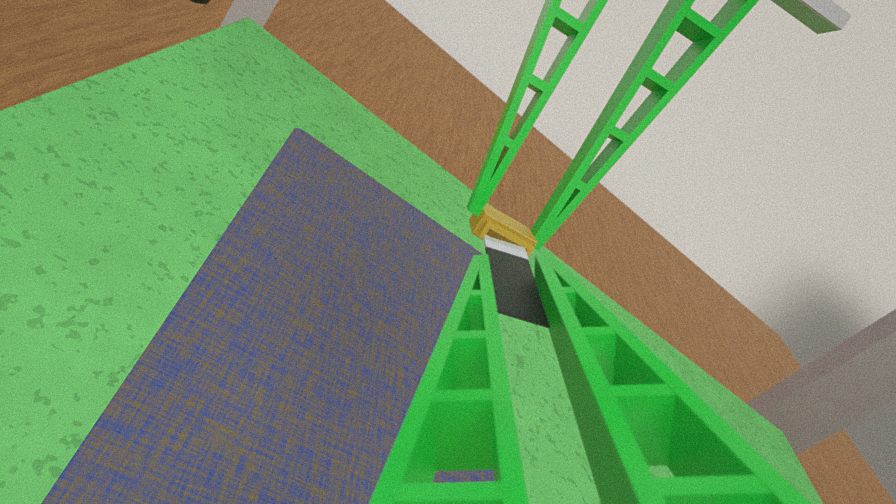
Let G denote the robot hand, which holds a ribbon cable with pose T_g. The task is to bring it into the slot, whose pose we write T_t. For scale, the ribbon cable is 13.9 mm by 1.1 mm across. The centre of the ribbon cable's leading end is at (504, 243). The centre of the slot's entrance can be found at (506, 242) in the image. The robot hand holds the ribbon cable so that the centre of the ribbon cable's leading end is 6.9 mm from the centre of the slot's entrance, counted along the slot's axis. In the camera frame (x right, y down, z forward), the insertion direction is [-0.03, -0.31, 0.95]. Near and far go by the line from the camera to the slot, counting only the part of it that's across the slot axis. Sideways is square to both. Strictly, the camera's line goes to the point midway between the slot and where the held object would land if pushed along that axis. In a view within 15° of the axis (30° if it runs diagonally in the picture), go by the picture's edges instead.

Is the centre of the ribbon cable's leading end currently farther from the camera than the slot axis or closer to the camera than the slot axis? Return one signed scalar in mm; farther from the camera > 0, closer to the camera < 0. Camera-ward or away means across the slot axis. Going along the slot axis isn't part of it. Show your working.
Tip at (504, 243), slot at (506, 242)
Gap along the axis ≈ 6.9 mm
Pushed straight in, it lands at (501, 237)
Its miss has a component of 7.1 px closer to the camera
Scale that way ≈ 2.82 px/mm
Offset = 7.1 / 2.82 = 2.5 mm
So: -2.5
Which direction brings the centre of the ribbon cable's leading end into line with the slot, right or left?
right
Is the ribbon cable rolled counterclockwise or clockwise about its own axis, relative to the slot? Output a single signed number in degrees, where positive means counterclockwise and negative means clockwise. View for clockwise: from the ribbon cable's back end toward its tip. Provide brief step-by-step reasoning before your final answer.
Across its tip, its midline runs from (483, 236) to (524, 249)
Matched to the slot, that would run from (485, 232) to (522, 253)
So it's rolled about 12° counterclockwise
So: 12
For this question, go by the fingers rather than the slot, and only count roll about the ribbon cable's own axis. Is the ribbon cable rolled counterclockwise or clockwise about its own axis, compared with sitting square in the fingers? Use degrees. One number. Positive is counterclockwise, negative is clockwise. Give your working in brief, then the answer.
Across its tip, its midline runs from (483, 236) to (524, 249)
Square in the fingers, that would run from (482, 243) to (525, 242)
So it's rolled about 20° clockwise
So: -20
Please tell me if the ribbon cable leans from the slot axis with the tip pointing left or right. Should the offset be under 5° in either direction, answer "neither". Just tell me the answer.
neither
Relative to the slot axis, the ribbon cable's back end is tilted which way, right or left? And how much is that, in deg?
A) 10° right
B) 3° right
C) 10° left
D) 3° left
D
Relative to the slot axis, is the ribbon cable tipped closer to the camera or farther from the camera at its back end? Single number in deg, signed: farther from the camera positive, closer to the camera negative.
1
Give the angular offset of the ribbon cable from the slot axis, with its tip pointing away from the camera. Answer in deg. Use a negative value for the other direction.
-1
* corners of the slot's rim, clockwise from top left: (489, 229), (527, 250), (523, 255), (486, 234)
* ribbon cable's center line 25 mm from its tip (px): (511, 272)
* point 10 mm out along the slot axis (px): (510, 251)
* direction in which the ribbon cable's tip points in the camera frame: [0.01, -0.35, 0.94]
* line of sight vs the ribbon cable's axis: 20°
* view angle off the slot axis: 19°
